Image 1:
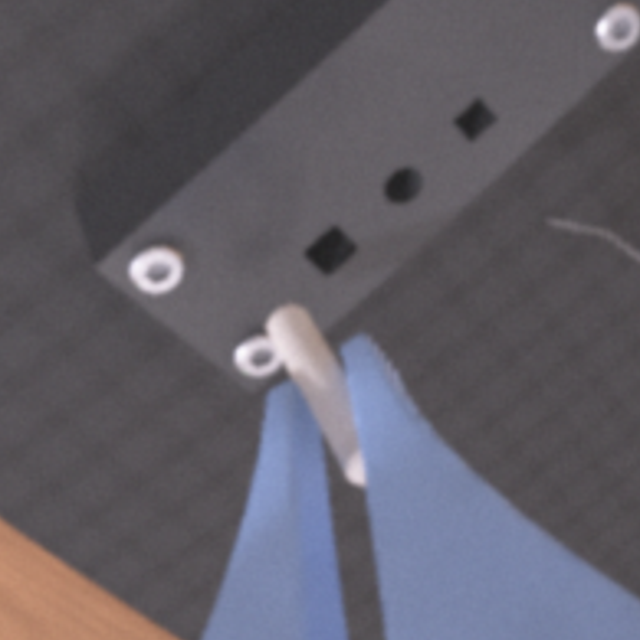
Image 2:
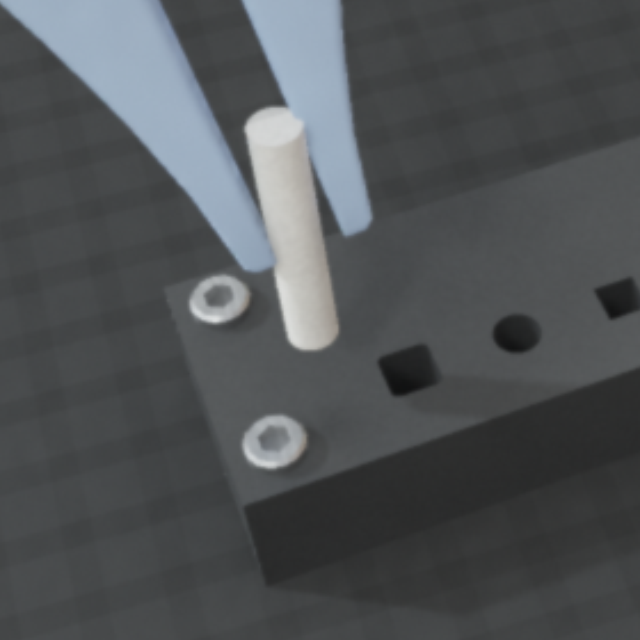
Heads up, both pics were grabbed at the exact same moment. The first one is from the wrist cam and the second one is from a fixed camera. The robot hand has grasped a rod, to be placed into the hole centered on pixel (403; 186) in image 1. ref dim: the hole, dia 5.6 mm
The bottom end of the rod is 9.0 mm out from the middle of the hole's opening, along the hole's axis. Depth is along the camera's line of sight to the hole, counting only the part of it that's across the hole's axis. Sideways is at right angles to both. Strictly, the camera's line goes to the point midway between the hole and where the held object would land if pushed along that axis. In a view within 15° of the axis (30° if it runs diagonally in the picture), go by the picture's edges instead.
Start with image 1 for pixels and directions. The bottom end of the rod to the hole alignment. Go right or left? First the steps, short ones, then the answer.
Tip at (288, 323), hole at (403, 186)
Gap along the axis ≈ 9.0 mm
Pushed straight in, it lands at (267, 286)
Its miss has a component of 169.7 px left
Scale that way ≈ 7.53 px/mm
Offset = 169.7 / 7.53 = 22.5 mm
So: Right
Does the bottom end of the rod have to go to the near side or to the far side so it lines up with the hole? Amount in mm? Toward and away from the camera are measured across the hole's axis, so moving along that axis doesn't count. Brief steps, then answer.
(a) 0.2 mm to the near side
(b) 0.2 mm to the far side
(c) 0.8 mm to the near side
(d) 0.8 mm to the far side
Image 1: tip at (288, 323), hole at (403, 186)
Image 2: tip at (313, 330), hole at (517, 333)
Let g be the gap along the axis, d the offset away from image 1's camera, and s the offset to the right in image 1
s ≈ -22.5 mm
In image 1 it looks 4.0 mm out along the axis: 0.6 g + 0.79 d + 0.09 s = 4.0
In image 2 it looks 1.5 mm out along the axis: 0.61 g - 0.78 d + 0.15 s = 1.5
Solving: g = 9.0 mm, d = 0.8 mm
So: c
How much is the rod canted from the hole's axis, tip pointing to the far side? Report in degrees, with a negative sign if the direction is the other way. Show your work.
Tip at (288, 323)
20 mm back along its center line: (339, 412)
If it were straight, that would be at (342, 418)
The difference has a component of 6.6 px to the near side
At about 6.25 px/mm, that's 6.6 / 6.25 = 1.1 mm
Its rear end leans asin(1.1 / 20) = 3° that way, so its tip points to the far side
So: 3
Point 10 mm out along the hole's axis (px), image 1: (434, 221)
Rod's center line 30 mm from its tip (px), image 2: (274, 126)
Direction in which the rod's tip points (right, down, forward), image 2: [0.01, 0.66, 0.75]
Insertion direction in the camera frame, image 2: [0.00, 0.62, 0.79]
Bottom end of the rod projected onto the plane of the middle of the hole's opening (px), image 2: (323, 379)
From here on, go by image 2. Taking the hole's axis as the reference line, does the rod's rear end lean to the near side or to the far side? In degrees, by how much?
Far side, 3 deg
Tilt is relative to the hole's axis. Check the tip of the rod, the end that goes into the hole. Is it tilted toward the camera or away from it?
Toward the camera
